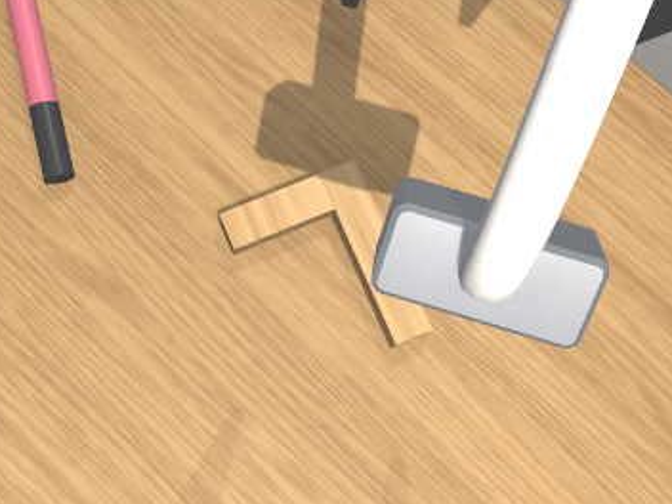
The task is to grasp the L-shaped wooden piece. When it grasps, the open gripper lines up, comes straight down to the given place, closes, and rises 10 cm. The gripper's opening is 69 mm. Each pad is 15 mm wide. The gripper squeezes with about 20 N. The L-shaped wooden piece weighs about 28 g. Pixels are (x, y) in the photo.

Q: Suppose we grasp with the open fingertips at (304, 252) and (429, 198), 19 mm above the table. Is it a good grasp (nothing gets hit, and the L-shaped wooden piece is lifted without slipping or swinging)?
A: No
